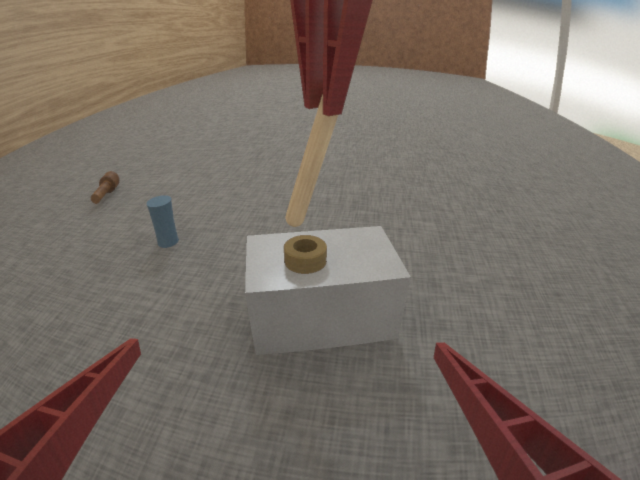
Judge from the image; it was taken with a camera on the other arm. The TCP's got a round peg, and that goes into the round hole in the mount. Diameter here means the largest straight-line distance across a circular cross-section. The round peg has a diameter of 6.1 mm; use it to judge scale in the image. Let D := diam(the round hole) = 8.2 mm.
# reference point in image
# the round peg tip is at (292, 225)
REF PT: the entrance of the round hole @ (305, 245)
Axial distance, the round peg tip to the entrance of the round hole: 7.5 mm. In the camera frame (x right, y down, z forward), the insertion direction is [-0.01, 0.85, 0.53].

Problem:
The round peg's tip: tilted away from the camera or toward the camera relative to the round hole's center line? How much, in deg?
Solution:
toward, 2°

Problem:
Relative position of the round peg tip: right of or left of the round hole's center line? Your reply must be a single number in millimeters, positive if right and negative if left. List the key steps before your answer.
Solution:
Tip at (292, 225), round hole at (305, 245)
Gap along the axis ≈ 7.5 mm
Pushed straight in, it lands at (293, 244)
Its miss has a component of 11.8 px left
Scale that way ≈ 2.97 px/mm
Offset = 11.8 / 2.97 = 4.0 mm
Answer: -4.0

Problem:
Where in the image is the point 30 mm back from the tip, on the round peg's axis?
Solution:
(319, 138)

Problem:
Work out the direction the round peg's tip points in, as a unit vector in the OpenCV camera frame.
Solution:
[-0.29, 0.83, 0.47]

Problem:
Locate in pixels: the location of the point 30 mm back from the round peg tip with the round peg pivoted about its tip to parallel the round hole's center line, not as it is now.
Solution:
(289, 135)
